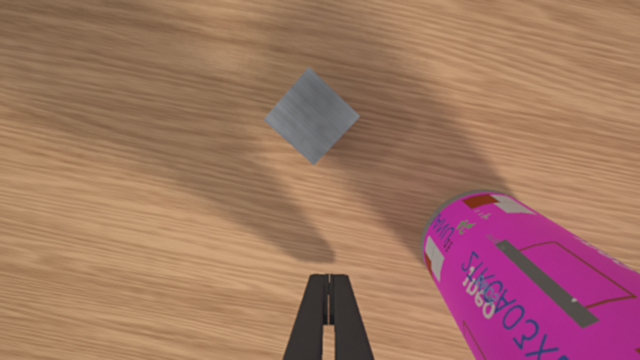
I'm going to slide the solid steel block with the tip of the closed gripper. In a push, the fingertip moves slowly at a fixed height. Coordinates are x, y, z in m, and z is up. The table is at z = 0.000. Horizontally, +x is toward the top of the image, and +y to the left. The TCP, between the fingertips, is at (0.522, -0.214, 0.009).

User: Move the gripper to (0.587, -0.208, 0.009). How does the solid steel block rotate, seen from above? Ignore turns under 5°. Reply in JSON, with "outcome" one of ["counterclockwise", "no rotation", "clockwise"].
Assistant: {"outcome": "no rotation"}

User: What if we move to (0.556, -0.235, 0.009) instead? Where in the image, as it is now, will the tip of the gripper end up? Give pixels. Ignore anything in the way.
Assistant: (376, 211)

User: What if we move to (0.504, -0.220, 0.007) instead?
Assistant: (340, 309)
